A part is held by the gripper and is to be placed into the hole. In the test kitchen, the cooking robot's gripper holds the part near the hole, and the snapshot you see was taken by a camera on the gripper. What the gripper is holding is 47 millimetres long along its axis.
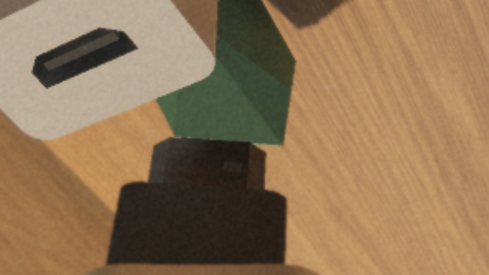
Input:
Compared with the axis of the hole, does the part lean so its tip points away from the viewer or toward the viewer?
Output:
Toward

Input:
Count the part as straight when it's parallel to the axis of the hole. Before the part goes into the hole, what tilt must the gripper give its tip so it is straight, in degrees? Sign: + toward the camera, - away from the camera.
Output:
-2°

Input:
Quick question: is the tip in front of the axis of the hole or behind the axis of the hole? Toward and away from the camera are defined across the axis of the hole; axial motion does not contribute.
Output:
Behind

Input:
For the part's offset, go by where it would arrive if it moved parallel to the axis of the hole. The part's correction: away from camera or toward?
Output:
Toward the camera.

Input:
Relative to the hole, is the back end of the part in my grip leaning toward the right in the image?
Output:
No

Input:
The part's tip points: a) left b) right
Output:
b

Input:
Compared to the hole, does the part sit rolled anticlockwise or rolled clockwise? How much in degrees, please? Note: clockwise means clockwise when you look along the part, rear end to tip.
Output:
31° clockwise

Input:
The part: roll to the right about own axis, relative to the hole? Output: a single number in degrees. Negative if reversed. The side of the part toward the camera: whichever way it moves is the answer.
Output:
31

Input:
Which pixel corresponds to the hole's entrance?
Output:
(79, 56)

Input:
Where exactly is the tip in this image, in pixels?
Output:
(209, 149)

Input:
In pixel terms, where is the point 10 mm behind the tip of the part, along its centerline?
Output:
(202, 214)

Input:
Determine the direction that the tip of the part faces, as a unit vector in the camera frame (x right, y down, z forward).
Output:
[0.09, -0.61, 0.79]

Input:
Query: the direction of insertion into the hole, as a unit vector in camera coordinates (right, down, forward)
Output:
[0.04, -0.59, 0.81]

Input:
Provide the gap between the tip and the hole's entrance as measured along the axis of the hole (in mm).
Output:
7.9

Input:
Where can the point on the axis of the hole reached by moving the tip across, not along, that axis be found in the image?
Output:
(69, 99)

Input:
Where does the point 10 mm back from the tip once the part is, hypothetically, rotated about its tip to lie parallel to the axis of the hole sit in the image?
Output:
(206, 213)

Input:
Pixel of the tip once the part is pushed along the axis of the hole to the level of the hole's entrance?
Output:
(212, 105)
